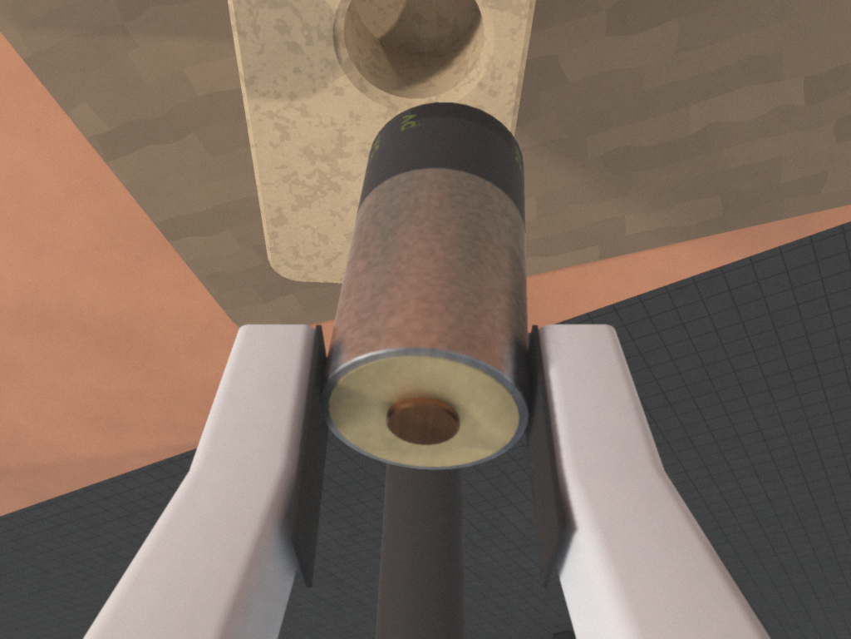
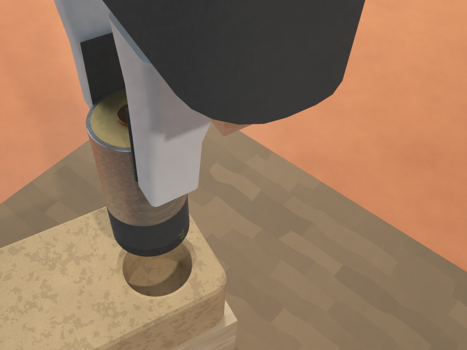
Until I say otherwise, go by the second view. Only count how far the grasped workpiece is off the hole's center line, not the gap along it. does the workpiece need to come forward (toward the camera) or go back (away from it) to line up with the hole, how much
back, 7.1 mm

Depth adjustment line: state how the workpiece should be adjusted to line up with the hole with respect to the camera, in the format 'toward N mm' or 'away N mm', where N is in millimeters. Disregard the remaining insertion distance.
away 7.1 mm

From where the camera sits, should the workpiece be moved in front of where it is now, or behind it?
behind

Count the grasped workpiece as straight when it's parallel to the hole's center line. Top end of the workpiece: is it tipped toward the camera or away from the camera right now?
away
